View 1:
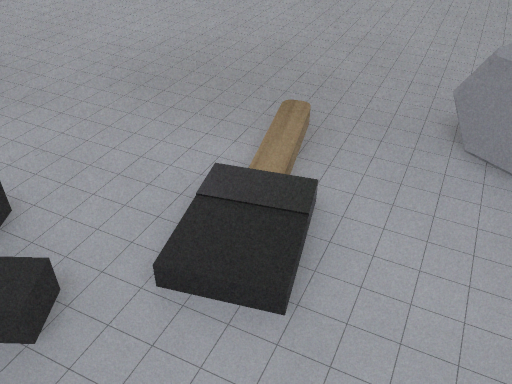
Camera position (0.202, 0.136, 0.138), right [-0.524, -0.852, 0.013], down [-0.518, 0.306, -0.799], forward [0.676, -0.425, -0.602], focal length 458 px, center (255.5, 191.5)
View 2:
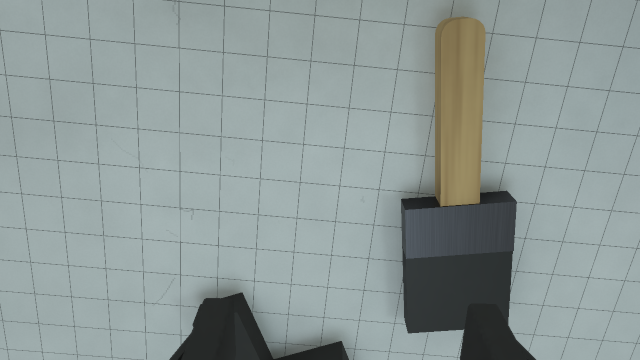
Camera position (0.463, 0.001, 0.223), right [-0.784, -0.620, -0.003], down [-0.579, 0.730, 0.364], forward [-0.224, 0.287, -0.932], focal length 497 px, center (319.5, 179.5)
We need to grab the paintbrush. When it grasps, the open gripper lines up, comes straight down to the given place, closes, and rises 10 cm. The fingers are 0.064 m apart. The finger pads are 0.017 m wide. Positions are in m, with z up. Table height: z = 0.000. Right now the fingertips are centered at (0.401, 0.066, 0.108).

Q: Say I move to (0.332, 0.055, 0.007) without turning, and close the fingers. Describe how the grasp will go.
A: It's held firmly, and lifts cleanly.

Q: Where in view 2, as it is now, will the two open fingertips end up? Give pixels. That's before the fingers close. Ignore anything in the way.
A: (396, 253) and (525, 256)

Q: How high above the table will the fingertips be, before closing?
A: 0.007 m
